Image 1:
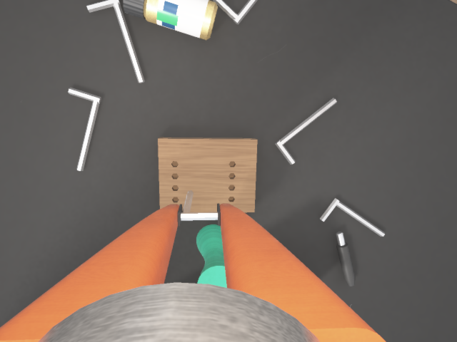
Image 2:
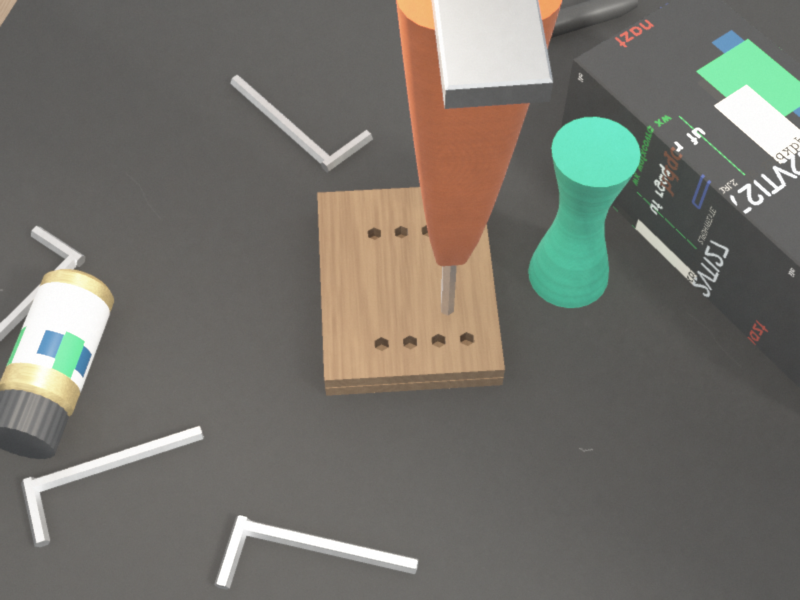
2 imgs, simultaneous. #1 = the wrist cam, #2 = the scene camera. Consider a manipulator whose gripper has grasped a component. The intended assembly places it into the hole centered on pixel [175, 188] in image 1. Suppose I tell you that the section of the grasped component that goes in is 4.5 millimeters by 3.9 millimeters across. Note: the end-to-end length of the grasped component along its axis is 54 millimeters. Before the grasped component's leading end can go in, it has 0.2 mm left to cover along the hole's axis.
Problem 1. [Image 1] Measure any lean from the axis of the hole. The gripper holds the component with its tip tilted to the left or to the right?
The tip is tilted to the right.
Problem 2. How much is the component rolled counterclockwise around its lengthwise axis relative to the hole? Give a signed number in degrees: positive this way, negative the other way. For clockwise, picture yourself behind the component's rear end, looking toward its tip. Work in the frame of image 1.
0.7
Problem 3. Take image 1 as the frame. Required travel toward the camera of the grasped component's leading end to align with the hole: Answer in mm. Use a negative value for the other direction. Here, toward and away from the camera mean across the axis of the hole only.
1.8
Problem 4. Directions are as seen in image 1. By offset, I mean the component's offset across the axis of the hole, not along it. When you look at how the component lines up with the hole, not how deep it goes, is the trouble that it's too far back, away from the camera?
Yes
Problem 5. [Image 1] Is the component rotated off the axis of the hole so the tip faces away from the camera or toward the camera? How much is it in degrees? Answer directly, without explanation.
0.3° away
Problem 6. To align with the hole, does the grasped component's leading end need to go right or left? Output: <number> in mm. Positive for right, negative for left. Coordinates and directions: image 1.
-11.2
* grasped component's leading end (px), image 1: [190, 192]
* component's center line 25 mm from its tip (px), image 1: [188, 202]
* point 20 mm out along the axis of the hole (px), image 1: [173, 195]
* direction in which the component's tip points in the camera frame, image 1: [-0.06, -0.20, 0.98]
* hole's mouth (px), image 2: [438, 340]
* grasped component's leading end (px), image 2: [447, 309]
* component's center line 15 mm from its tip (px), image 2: [448, 285]
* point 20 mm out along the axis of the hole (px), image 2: [440, 307]
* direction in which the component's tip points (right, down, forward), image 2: [0.01, 0.48, 0.88]
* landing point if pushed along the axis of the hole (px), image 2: [447, 309]
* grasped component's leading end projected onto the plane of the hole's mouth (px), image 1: [190, 192]
